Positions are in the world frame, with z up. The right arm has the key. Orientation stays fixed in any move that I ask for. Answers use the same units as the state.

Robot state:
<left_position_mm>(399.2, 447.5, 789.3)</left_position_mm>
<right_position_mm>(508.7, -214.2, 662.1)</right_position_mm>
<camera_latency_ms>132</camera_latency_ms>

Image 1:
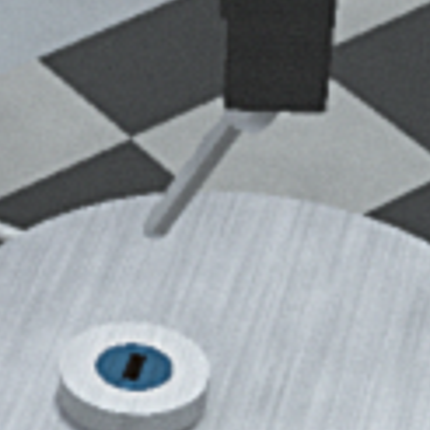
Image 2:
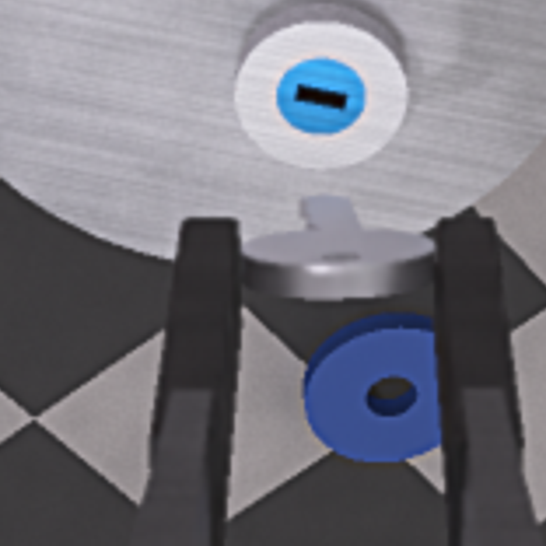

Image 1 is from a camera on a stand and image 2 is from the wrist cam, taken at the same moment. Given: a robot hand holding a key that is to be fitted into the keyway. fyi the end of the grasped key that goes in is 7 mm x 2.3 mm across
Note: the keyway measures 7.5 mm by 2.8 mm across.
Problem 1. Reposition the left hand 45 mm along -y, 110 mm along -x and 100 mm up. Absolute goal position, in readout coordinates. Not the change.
(289.2, 402.5, 889.3)
